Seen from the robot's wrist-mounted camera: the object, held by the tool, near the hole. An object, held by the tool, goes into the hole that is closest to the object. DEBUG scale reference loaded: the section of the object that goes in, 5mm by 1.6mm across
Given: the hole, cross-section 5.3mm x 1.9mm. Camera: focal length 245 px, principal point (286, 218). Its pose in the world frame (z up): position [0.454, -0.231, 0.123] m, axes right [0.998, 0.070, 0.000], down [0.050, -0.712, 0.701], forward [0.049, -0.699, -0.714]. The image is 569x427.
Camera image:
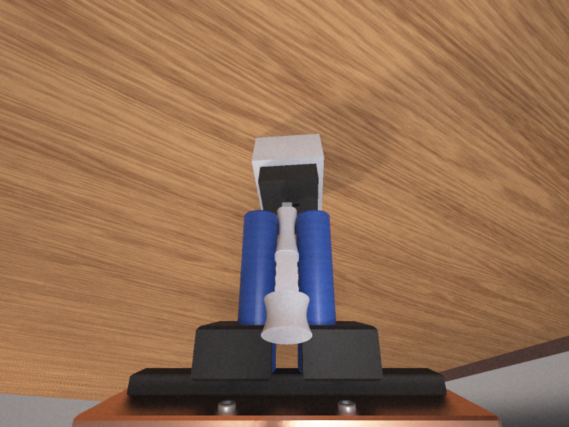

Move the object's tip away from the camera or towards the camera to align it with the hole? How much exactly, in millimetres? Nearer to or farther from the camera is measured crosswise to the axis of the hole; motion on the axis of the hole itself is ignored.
Away, 2 mm
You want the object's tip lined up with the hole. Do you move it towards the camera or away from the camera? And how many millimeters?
Away, 2 mm
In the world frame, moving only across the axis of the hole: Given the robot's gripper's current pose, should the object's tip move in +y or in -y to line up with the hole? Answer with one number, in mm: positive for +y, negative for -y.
-2
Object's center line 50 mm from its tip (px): (286, 298)
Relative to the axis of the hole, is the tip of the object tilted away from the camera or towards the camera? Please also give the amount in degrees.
Away, 5°
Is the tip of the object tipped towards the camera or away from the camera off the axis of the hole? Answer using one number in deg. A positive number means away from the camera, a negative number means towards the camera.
+5
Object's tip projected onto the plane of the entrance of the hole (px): (286, 201)
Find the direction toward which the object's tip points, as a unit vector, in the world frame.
[0.01, -0.09, -1.00]
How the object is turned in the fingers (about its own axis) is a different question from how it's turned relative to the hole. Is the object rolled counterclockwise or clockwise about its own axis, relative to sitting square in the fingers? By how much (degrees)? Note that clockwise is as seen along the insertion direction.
Can't tell exactly from this view: probably between 7° clockwise and 23° counterclockwise. A closer look or another angle would help.
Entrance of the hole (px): (294, 205)
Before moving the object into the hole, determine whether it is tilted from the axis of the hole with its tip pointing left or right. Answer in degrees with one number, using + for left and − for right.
0
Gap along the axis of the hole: 1 mm
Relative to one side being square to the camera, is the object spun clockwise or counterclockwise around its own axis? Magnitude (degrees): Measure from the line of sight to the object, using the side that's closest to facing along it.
Can't tell exactly from this view: somewhere between 22° clockwise and 8° counterclockwise. A closer look or another angle would help.
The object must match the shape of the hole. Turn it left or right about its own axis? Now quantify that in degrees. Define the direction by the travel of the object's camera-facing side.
Can't tell exactly from this view: somewhere between 13° left and 17° right. I'd look again from closer, or from another side.
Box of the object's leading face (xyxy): [281, 202, 292, 205]
